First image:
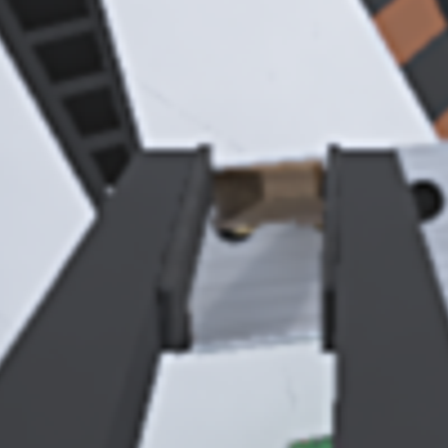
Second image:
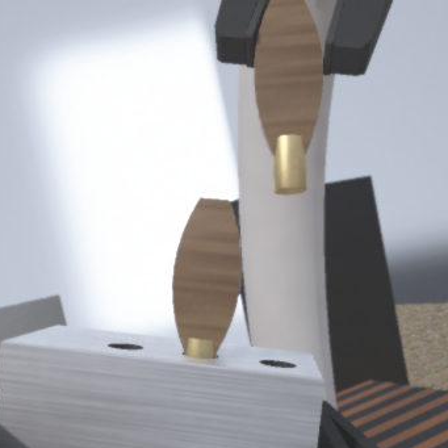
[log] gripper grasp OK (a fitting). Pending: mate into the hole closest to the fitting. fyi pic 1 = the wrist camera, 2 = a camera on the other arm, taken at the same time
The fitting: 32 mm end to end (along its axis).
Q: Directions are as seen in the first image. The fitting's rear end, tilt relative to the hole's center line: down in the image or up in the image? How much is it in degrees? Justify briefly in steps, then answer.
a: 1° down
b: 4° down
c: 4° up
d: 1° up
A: Tip at (243, 208)
30 mm back along its center line: (286, 184)
If it were straight, that would be at (243, 162)
The difference has a component of 20.8 px down in the image
At about 10.67 px/mm, that's 20.8 / 10.67 = 1.9 mm
Its rear end leans asin(1.9 / 30) = 4° that way, so its tip points up in the image
So: b
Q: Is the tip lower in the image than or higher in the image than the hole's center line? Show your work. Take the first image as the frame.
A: Tip at (243, 208), hole at (234, 220)
Gap along the axis ≈ 28.5 mm
Pushed straight in, it lands at (243, 238)
Its miss has a component of 18.1 px down in the image
Scale that way ≈ 7.39 px/mm
Offset = 18.1 / 7.39 = 2.4 mm
So: lower
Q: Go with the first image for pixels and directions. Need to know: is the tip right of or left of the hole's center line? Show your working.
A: Tip at (243, 208), hole at (234, 220)
Gap along the axis ≈ 28.5 mm
Pushed straight in, it lands at (243, 238)
Its miss has a component of 9.2 px right
Scale that way ≈ 7.41 px/mm
Offset = 9.2 / 7.41 = 1.2 mm
So: right
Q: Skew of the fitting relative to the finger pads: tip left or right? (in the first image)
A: left
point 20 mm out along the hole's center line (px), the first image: (233, 198)
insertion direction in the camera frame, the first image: [-0.08, 0.26, 0.96]
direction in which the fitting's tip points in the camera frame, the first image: [-0.22, 0.19, 0.96]
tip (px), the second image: (290, 191)
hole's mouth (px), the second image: (277, 363)
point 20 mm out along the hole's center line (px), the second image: (290, 243)
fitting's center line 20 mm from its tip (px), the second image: (287, 70)
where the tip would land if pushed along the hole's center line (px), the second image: (272, 360)
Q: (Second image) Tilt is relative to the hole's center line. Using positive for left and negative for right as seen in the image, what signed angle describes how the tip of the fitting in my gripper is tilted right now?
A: -7°
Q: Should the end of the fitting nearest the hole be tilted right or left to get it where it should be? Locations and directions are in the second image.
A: left
